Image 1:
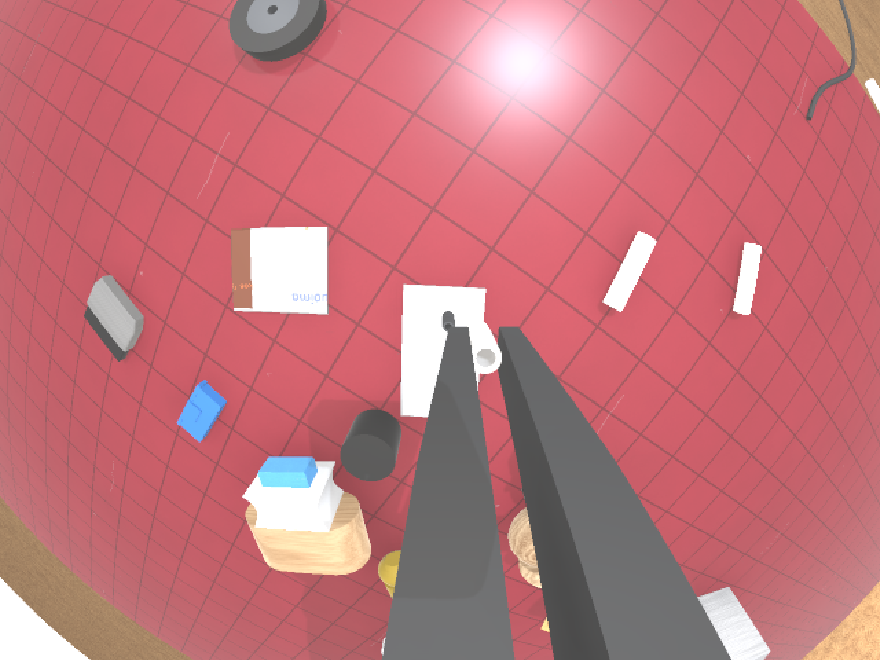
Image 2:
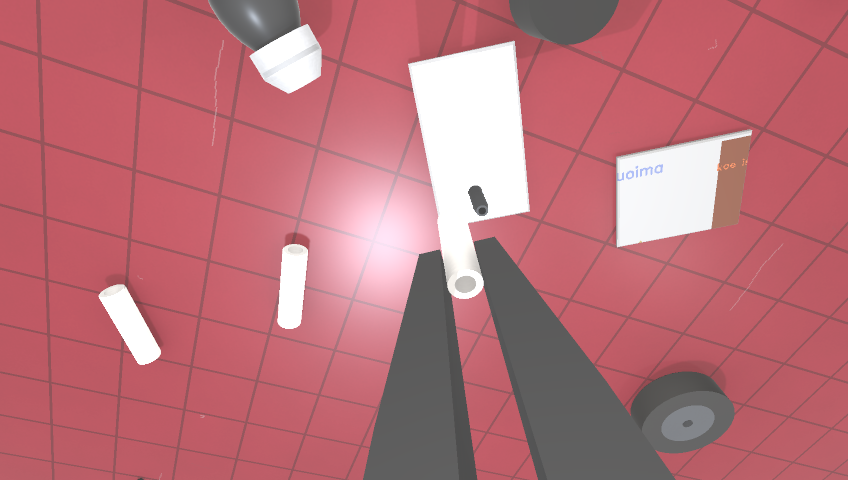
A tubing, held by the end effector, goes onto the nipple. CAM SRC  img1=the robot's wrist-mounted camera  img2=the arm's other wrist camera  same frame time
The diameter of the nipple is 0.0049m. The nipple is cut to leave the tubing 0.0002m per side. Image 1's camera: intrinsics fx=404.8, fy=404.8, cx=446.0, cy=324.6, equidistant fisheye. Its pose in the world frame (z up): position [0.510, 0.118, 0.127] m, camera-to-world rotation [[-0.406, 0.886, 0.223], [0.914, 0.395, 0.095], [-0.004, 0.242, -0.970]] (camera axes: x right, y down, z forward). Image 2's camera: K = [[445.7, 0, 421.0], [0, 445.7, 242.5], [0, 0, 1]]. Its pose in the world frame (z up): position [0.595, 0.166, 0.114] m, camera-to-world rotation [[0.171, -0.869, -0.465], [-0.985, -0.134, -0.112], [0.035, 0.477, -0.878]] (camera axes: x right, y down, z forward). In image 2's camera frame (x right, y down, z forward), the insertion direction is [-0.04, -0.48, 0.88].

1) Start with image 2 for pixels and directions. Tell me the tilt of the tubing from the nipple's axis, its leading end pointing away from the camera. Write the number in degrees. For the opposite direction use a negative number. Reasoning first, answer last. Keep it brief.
If it were straight, the tubing would be seen about 26° from end-on
It's seen about 29° from end-on
Its tail end leans 29 - 26 = 3° away from the camera, so its leading end points toward the camera
Answer: -3
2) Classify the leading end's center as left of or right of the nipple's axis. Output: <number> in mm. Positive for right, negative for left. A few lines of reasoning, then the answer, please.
Leading end at (451, 220), nipple at (482, 210)
Gap along the axis ≈ 3.6 mm
Pushed straight on, it lands at (450, 215)
Its miss has a component of 31.5 px left
Scale that way ≈ 3.22 px/mm
Offset = 31.5 / 3.22 = 9.8 mm
Answer: -9.8
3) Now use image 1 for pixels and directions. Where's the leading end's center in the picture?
(476, 332)
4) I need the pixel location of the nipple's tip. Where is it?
(448, 326)
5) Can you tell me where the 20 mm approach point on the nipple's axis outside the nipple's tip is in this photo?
(448, 342)
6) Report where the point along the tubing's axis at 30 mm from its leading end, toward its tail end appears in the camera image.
(484, 355)
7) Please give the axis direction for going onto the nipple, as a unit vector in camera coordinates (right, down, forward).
[0.00, -0.24, 0.97]
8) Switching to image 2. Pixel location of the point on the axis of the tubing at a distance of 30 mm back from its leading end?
(464, 277)
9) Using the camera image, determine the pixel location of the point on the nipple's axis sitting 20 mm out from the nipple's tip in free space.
(493, 241)
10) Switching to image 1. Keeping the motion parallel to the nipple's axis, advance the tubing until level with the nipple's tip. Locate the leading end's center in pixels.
(476, 329)
